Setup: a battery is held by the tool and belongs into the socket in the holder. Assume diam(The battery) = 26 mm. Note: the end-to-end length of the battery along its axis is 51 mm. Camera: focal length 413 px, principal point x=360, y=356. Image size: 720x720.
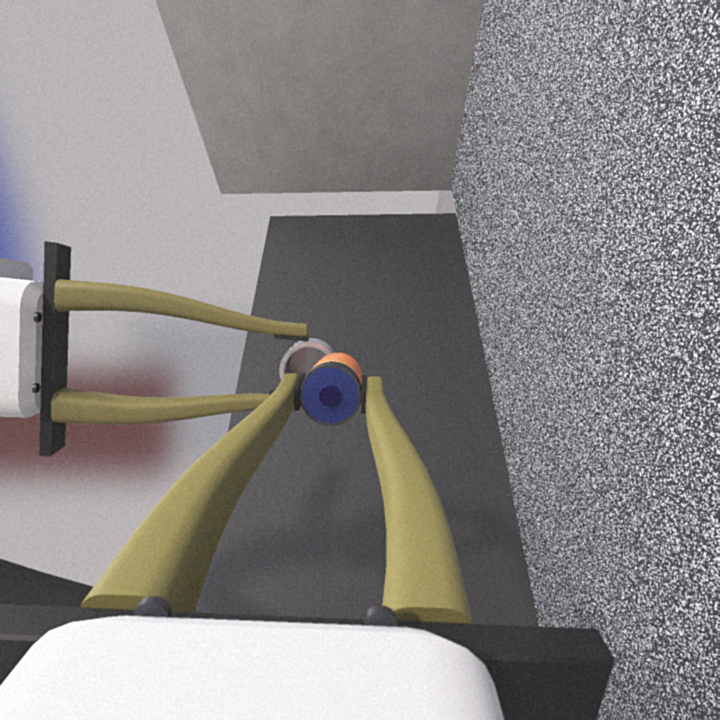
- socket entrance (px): x=308, y=371
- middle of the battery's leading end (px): x=337, y=376
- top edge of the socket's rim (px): x=308, y=347
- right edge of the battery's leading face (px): x=362, y=376
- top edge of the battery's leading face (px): x=337, y=352
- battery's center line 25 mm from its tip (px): x=334, y=385
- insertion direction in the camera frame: [-0.07, -0.11, 0.99]
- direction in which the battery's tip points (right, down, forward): [0.01, -0.10, 0.99]
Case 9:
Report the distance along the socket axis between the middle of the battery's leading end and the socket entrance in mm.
Can't tell exactly when looking along the axis: probably 0 to 24 mm. A look from the side would help.
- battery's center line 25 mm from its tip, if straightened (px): x=338, y=385
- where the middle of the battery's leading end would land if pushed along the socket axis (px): x=337, y=374
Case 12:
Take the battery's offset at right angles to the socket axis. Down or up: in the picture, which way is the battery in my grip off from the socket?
down
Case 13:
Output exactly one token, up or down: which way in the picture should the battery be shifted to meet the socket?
up
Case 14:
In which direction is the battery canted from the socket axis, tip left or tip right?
right
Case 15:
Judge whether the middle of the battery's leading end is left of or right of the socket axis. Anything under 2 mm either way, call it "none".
right
